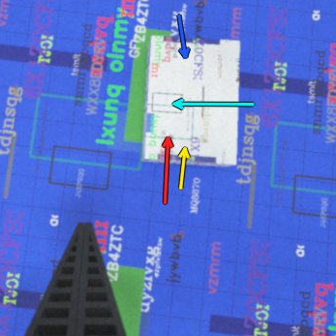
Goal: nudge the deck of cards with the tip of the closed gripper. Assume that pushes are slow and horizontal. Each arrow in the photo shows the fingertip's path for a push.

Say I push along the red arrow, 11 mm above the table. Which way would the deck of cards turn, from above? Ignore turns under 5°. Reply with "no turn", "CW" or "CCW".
CW
